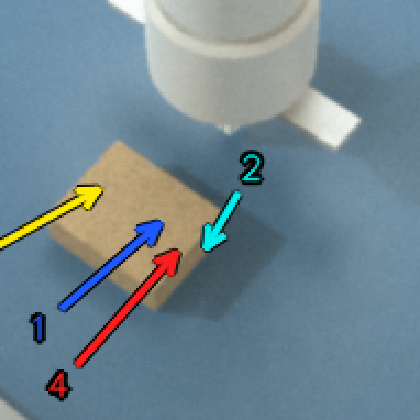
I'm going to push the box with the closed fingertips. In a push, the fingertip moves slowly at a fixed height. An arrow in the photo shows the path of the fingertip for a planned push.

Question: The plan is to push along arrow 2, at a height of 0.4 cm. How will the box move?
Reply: It slides, and turns clockwise by about 20° (seen from above).

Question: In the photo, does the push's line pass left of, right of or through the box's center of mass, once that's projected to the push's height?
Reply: Right of it

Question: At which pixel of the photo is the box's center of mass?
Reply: [135, 224]

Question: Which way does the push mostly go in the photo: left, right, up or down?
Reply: down
